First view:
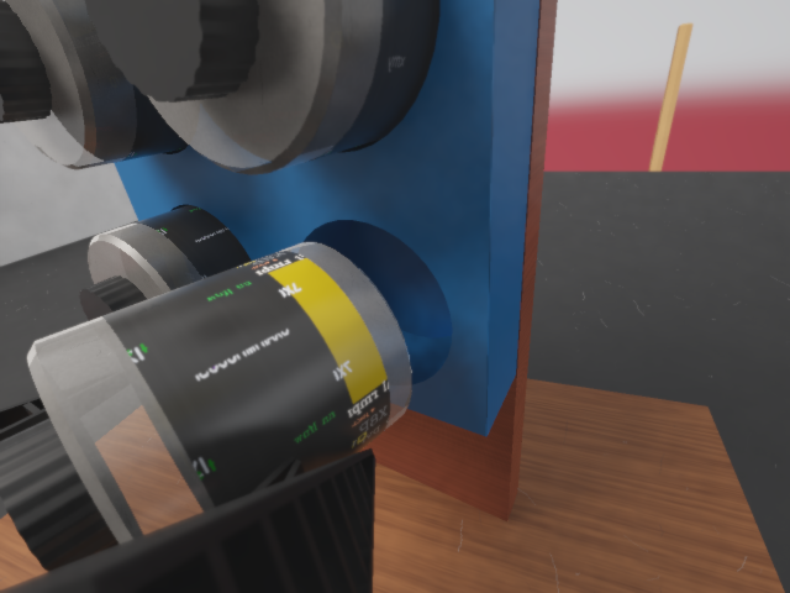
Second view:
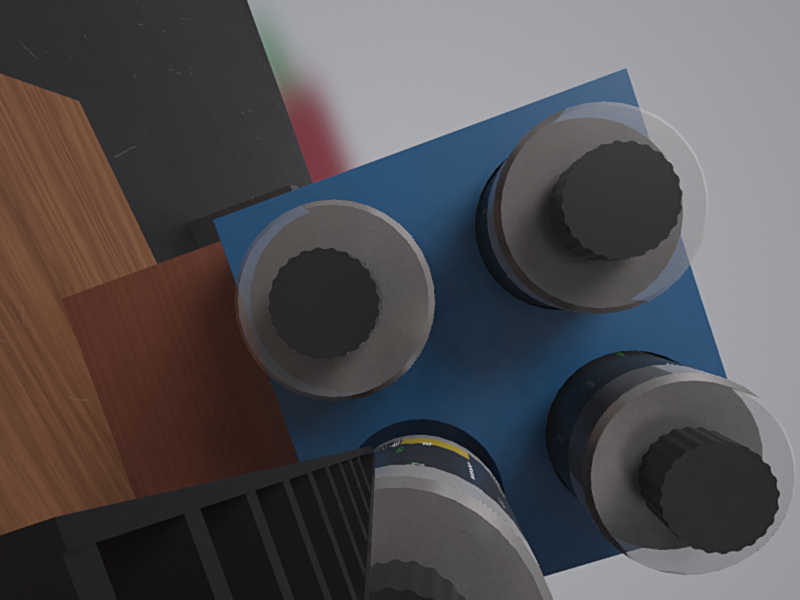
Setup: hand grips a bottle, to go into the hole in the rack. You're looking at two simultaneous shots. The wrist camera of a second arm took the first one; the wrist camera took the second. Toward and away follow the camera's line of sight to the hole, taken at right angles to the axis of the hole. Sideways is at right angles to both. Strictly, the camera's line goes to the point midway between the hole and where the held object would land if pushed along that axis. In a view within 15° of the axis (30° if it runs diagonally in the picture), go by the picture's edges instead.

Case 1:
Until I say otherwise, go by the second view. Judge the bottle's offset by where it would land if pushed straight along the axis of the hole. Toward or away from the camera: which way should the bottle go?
Toward the camera

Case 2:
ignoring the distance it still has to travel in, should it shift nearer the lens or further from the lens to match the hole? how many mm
nearer the lens, 1.3 mm

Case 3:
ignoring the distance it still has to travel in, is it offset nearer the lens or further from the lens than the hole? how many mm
further from the lens, 1.3 mm

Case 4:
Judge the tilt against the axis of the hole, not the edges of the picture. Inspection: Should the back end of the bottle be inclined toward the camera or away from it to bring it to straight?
The back end should be inclined 13.3° away from the camera.

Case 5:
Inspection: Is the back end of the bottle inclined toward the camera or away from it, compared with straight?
The back end is inclined 13.3° toward the camera.

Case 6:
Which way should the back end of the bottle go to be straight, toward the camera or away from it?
Away from the camera, by 13.3°.

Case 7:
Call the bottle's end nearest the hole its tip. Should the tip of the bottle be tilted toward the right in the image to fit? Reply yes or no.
no

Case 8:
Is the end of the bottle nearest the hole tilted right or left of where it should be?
right
